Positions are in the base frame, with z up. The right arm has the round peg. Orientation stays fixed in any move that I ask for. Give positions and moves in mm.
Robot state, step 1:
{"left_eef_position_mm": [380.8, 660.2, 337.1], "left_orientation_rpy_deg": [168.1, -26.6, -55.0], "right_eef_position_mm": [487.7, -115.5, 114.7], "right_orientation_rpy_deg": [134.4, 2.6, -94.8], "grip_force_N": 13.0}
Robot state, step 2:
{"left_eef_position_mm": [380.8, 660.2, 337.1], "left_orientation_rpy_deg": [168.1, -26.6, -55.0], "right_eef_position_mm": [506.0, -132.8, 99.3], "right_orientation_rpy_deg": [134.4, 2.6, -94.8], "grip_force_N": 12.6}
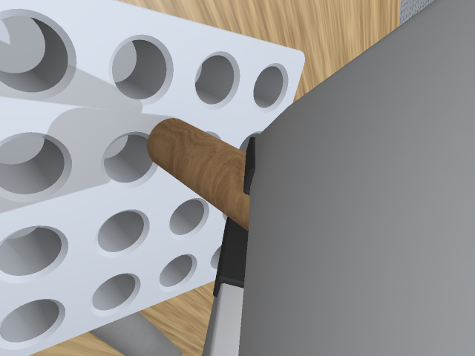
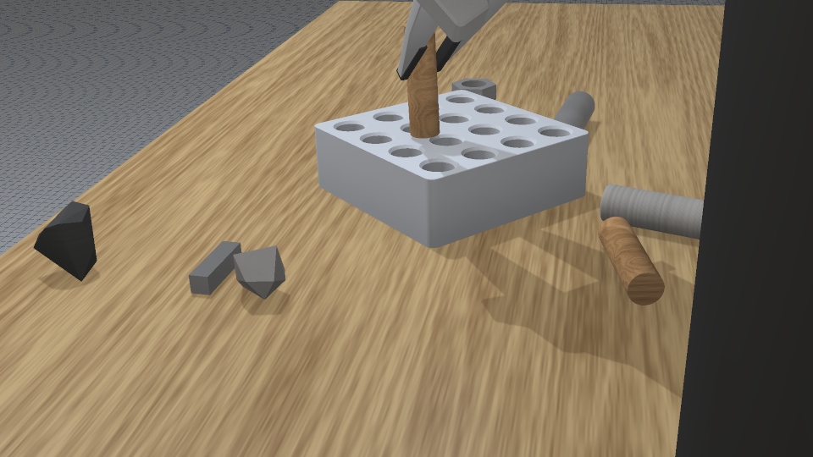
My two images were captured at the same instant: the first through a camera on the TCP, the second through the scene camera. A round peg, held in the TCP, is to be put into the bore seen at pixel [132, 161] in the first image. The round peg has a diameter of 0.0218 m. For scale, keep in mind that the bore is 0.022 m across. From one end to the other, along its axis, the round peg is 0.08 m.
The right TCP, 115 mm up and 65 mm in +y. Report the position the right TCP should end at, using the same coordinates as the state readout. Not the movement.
[506.0, -67.8, 214.3]
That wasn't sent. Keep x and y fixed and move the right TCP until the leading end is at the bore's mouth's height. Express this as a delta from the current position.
[0.0, 0.0, -3.4]
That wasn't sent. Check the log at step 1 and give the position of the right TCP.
[487.7, -115.5, 114.7]
